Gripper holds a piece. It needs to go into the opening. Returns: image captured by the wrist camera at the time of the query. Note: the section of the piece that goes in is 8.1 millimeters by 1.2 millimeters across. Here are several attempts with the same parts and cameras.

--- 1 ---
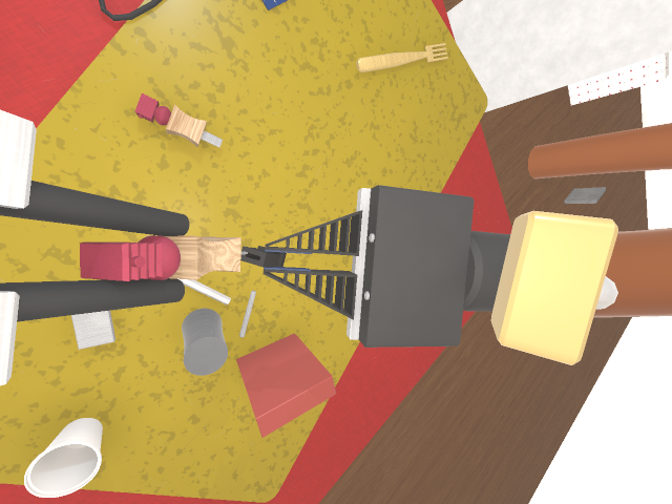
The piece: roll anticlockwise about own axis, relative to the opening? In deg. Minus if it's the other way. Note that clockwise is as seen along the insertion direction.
13
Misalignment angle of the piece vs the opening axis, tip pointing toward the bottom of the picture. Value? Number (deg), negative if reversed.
-5
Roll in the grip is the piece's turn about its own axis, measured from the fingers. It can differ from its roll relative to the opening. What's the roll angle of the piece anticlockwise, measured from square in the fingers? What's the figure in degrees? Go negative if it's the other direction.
0
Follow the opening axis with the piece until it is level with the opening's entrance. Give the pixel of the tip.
(254, 254)

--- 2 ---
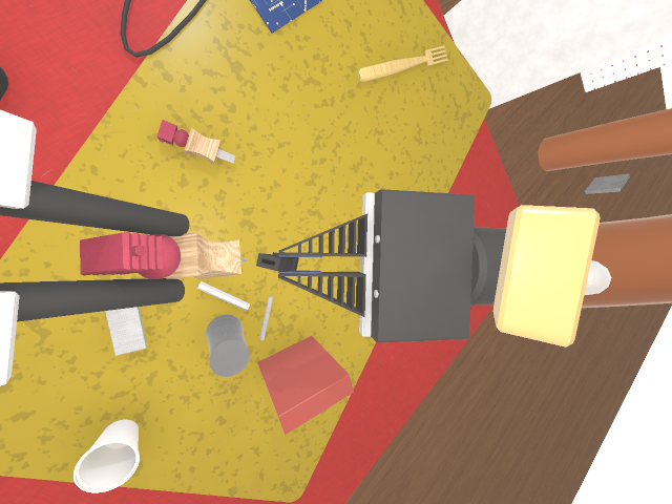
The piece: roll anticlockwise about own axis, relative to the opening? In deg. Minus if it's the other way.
18
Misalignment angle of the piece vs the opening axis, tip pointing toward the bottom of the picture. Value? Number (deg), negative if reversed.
0
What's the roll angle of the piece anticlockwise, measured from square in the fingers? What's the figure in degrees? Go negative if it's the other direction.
8
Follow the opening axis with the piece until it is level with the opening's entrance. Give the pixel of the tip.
(268, 262)

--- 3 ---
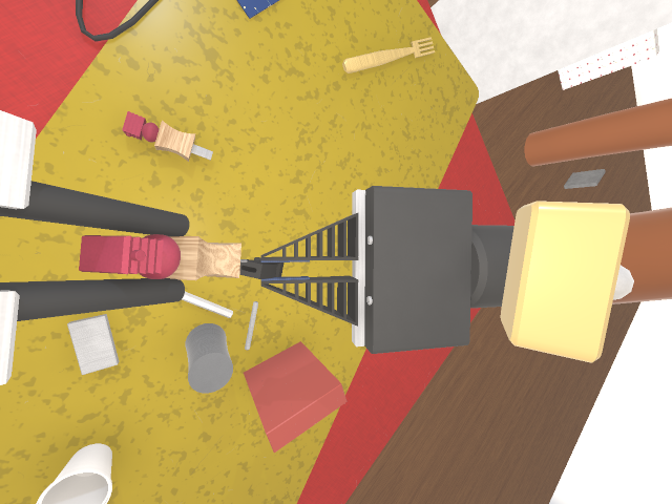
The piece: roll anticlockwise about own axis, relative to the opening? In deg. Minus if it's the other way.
9
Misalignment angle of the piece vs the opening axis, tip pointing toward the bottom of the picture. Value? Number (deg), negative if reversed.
1
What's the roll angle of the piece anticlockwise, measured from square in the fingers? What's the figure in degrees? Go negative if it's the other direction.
0
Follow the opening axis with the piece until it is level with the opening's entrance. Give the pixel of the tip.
(249, 261)

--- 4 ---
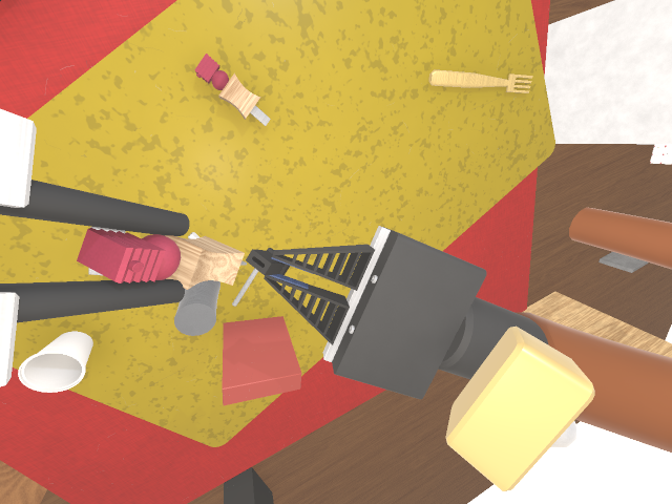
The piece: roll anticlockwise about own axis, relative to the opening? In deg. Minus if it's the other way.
13
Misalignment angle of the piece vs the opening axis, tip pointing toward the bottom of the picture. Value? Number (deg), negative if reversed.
1
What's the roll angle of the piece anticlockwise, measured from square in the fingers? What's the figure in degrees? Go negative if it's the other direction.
-19
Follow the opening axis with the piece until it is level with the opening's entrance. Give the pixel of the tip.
(260, 261)

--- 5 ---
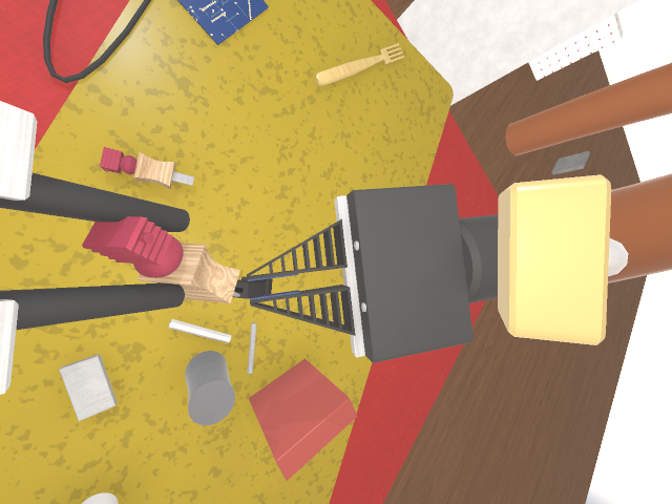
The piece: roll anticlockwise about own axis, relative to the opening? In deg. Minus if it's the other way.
1
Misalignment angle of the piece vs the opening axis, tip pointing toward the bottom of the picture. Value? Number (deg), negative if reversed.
21
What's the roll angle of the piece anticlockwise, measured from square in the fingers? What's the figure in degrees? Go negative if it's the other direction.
-1
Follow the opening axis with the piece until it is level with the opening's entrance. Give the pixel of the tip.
(240, 293)

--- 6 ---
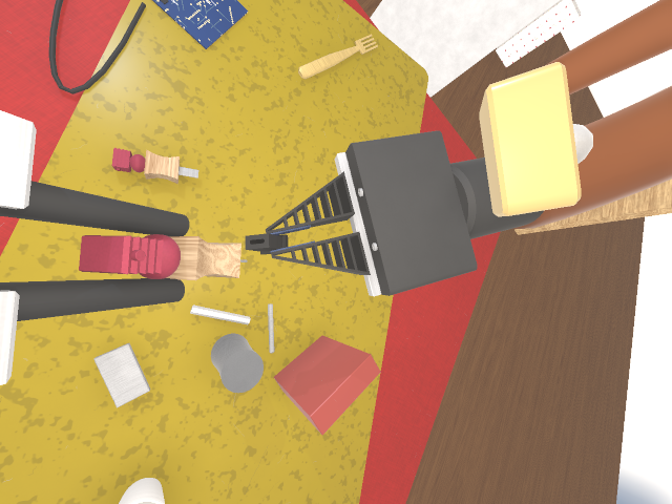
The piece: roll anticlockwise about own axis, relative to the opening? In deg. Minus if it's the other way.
-6
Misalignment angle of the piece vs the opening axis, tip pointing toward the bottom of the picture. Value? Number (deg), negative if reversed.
0
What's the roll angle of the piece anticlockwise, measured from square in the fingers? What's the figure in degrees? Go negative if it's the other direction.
0
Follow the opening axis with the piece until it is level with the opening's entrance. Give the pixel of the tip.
(258, 261)

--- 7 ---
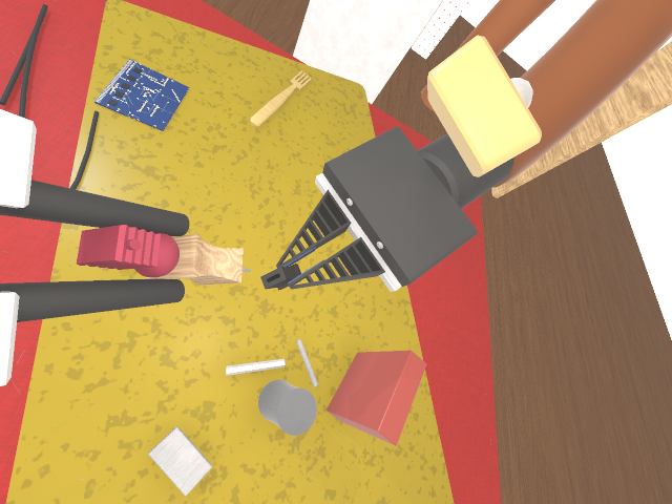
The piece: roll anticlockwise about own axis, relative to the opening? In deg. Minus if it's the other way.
-21
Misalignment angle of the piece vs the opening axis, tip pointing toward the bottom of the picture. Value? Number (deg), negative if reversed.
7
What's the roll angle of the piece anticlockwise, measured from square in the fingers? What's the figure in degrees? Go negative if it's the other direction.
6
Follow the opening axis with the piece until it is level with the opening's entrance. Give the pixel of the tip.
(270, 270)

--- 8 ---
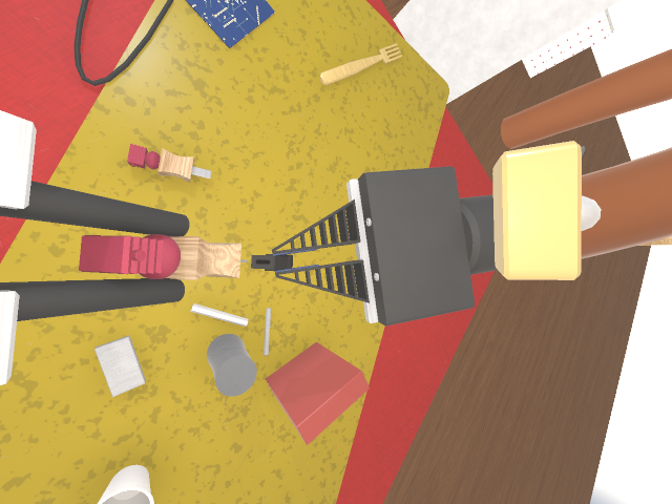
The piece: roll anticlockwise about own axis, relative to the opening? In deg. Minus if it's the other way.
0
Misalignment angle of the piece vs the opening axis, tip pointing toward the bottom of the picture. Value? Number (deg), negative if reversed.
0
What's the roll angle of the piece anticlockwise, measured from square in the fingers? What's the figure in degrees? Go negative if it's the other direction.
0
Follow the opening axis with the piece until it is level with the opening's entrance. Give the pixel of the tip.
(262, 262)
